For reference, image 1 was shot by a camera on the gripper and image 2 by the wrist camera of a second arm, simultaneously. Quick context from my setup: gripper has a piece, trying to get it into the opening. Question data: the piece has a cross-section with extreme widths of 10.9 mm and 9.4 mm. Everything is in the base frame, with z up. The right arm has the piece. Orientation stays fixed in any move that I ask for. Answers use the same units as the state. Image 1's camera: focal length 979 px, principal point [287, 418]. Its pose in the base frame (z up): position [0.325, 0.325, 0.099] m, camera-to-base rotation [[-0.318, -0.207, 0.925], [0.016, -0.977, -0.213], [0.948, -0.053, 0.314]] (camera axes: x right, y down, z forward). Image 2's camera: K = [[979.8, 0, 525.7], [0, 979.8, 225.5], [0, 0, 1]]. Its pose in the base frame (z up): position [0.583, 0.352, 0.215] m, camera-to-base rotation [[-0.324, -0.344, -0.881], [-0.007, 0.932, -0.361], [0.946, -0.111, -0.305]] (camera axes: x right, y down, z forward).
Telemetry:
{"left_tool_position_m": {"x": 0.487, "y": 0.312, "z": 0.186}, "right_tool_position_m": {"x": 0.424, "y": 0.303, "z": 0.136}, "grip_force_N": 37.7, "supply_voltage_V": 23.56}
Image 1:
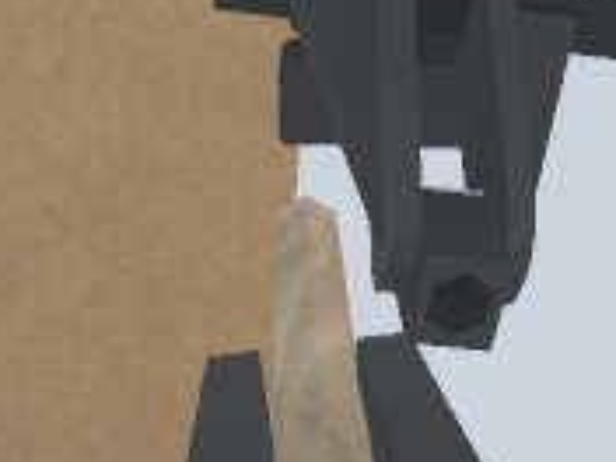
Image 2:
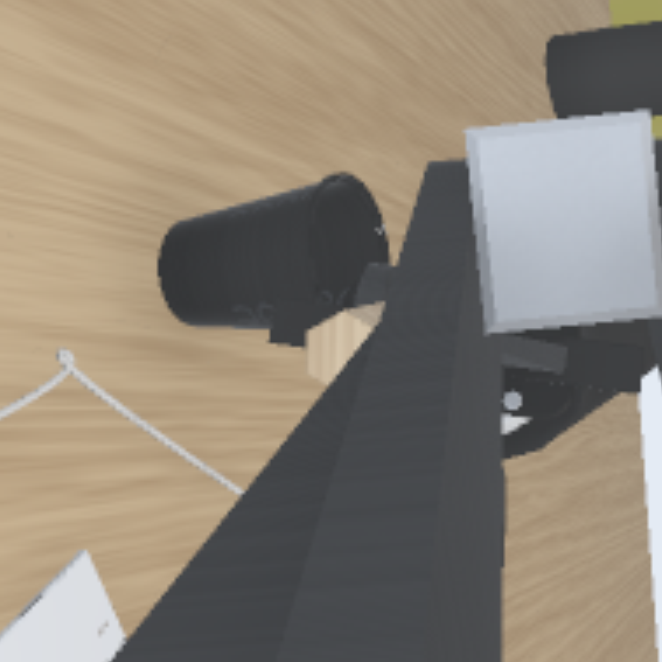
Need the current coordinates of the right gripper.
{"x": 0.424, "y": 0.303, "z": 0.136}
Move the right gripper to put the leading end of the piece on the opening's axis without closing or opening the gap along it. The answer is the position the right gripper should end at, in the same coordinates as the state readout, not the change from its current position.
{"x": 0.422, "y": 0.287, "z": 0.165}
